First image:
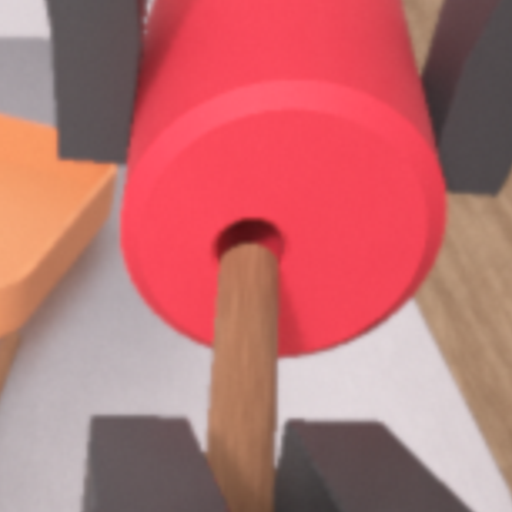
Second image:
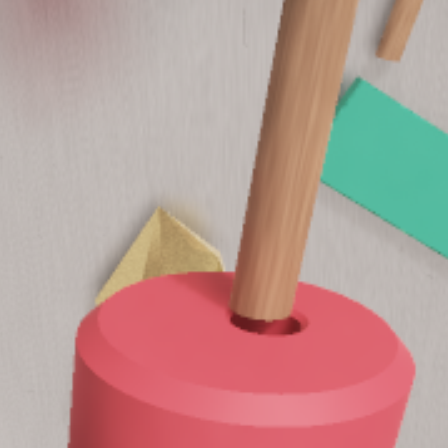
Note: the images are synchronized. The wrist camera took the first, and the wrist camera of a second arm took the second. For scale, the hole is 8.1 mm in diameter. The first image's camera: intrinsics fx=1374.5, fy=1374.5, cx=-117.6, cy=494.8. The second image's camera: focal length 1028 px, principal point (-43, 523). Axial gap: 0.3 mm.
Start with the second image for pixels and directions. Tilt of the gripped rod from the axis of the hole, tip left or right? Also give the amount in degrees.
Left, 1°
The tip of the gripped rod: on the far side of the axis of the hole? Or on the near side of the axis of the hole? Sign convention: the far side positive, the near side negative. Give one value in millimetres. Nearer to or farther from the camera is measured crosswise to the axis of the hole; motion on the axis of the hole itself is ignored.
2.1
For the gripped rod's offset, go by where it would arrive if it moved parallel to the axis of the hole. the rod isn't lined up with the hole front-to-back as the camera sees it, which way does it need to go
forward, toward the camera
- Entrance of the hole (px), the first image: (249, 251)
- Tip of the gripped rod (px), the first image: (248, 269)
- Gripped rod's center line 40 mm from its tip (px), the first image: (239, 485)
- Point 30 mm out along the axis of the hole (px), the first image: (250, 400)
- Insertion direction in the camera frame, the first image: [0.19, -0.64, 0.74]
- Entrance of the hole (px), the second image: (266, 318)
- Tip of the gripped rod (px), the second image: (259, 308)
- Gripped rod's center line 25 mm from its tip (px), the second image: (305, 75)
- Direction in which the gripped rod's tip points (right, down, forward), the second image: [-0.02, 0.83, 0.56]
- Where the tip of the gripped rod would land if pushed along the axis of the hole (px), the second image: (259, 310)
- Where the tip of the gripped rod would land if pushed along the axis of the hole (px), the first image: (248, 268)
